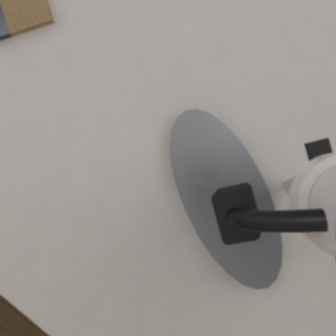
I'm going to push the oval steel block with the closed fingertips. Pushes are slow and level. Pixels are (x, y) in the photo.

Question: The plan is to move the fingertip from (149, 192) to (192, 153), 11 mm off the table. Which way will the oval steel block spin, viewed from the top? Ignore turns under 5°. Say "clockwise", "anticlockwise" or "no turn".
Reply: clockwise
